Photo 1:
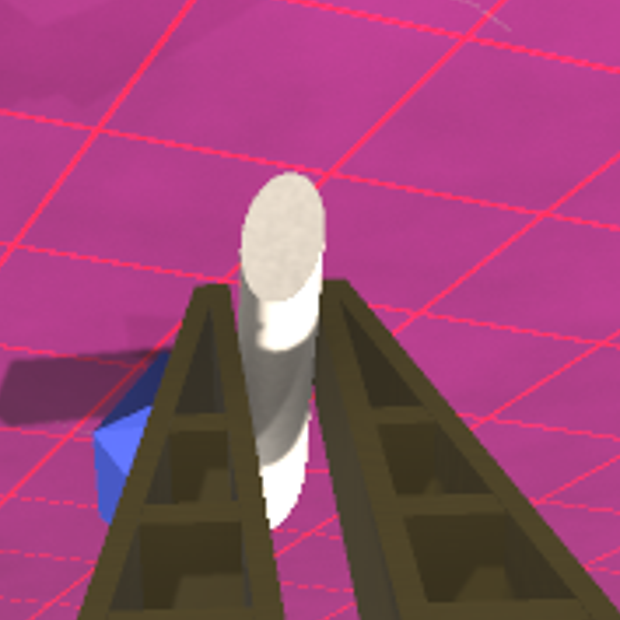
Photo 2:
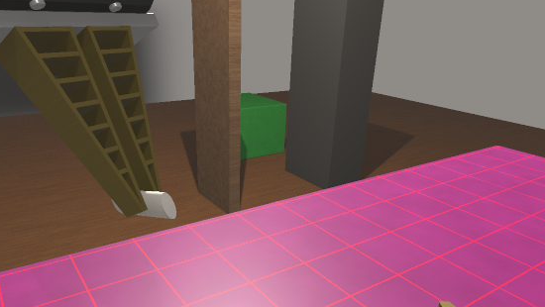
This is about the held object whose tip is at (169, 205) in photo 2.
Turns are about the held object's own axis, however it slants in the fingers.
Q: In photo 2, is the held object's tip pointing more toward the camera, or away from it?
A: toward
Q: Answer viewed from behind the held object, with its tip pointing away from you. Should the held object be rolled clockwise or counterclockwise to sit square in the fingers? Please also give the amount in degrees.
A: counterclockwise, 15 degrees
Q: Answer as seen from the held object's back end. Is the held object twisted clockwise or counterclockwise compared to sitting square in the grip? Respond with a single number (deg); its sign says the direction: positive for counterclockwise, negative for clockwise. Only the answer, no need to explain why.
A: -15
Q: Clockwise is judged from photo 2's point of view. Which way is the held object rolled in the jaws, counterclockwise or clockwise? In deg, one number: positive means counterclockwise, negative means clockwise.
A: +15
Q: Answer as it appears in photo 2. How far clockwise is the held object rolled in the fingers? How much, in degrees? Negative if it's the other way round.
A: -15
